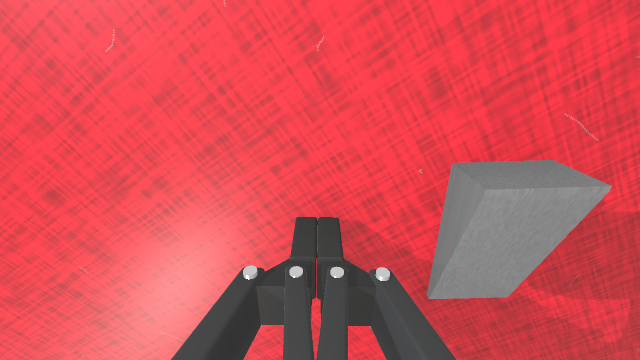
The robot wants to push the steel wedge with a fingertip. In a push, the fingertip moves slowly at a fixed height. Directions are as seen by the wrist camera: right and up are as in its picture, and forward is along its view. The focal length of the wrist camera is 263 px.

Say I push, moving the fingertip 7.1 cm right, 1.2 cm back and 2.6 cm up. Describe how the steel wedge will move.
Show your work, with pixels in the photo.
The push goes from (317, 235) to (484, 180).
In the photo, it goes mostly right.
The center of mass is at (497, 229).
The push's line passes above the center of mass.
Pushing right, above the center of mass, turns it clockwise.
Answer: It slides, and turns clockwise by about 25° (seen from above).
